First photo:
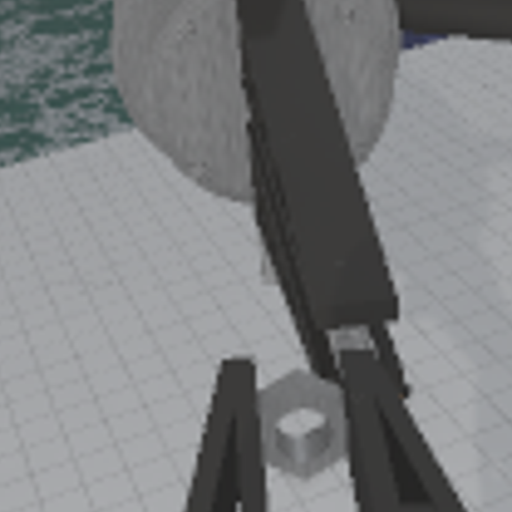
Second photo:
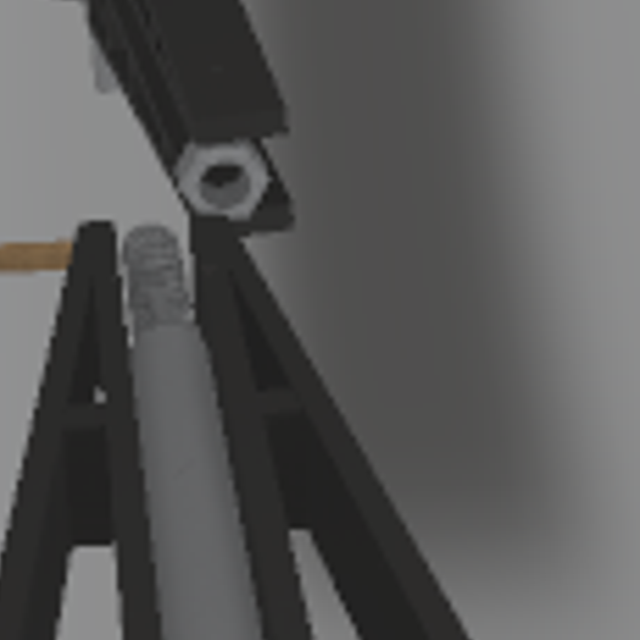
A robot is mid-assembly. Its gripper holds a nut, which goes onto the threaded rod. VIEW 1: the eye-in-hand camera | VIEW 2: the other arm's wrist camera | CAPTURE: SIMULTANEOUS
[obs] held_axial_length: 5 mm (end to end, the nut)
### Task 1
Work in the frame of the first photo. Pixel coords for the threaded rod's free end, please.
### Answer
x=360, y=368

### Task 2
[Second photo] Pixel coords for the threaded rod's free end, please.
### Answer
x=150, y=246

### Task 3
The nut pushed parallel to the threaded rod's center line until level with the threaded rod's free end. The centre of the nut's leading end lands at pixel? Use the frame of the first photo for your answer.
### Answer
x=274, y=303

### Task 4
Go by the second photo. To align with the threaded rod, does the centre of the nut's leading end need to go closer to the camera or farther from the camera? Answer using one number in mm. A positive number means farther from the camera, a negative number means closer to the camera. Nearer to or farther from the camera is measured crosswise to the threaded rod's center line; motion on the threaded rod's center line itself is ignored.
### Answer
-12

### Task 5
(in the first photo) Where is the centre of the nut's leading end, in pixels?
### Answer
x=299, y=410

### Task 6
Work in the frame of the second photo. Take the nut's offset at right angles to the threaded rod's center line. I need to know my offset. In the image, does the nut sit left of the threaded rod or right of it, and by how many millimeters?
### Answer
Right of it, 9 mm

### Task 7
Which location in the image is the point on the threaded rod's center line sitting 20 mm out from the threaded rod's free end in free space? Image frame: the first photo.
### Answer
x=388, y=453

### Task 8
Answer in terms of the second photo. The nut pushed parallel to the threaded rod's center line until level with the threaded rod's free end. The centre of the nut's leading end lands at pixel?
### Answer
x=259, y=327

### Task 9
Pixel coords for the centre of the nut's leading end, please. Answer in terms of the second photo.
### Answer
x=224, y=185

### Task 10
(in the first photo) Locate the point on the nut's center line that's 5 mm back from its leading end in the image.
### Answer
x=303, y=435

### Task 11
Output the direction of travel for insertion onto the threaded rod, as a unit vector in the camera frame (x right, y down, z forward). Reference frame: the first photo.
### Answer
[-0.08, -0.19, 0.98]

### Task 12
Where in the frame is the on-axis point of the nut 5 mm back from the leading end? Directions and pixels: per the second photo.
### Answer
x=219, y=164

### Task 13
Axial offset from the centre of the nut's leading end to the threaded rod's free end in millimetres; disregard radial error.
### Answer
26 mm

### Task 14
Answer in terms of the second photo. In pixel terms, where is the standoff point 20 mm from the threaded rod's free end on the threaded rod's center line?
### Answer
x=134, y=141

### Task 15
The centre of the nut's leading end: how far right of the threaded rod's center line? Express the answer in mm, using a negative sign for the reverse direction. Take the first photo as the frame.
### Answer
-9
